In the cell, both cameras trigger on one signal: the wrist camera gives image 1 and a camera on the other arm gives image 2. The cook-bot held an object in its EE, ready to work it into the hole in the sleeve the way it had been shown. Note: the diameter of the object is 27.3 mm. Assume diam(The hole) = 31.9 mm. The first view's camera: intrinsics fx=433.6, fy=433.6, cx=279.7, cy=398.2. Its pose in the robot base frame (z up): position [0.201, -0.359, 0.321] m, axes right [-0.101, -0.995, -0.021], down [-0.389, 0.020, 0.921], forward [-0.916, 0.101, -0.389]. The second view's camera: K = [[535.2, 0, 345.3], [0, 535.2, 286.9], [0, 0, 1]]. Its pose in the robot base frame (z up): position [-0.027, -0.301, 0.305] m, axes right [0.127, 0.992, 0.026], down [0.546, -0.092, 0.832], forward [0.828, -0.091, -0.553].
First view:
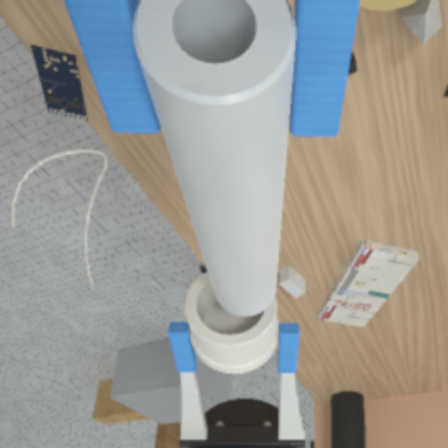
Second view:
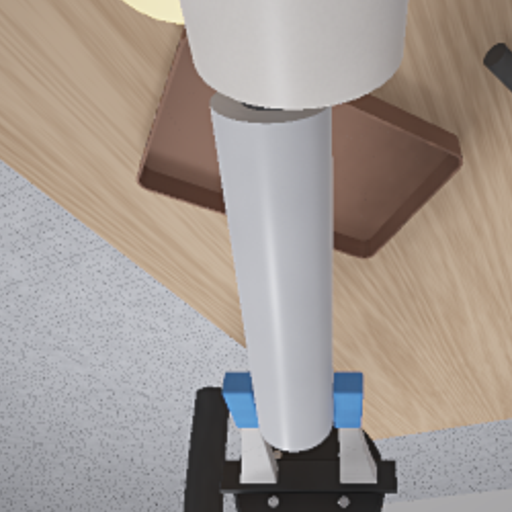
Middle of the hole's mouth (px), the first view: (230, 304)
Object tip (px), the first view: (245, 286)
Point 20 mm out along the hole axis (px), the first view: (226, 278)
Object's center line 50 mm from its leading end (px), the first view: (238, 229)
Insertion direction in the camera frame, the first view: [-0.03, 0.33, 0.94]
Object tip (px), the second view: (271, 99)
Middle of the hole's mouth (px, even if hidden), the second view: (299, 48)
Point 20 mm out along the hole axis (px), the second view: (305, 130)
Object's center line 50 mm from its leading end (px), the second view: (284, 273)
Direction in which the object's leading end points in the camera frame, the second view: [0.01, -0.77, -0.64]
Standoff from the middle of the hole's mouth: 13 mm
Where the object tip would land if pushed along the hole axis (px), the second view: (264, 45)
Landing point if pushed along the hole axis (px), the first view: (246, 301)
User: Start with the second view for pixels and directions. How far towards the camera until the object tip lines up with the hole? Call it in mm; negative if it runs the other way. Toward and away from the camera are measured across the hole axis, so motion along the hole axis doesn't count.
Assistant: 2
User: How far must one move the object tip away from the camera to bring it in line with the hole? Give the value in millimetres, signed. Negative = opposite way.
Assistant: -2
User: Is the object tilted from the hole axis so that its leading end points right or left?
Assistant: Right
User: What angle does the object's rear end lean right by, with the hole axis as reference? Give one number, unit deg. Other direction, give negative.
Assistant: -2
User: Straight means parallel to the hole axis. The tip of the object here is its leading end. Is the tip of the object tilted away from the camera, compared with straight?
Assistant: Yes
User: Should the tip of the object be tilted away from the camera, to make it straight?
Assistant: No
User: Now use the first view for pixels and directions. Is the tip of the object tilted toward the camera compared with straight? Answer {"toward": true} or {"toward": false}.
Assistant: {"toward": false}
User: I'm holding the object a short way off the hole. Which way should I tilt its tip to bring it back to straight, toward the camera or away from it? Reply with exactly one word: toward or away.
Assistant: toward
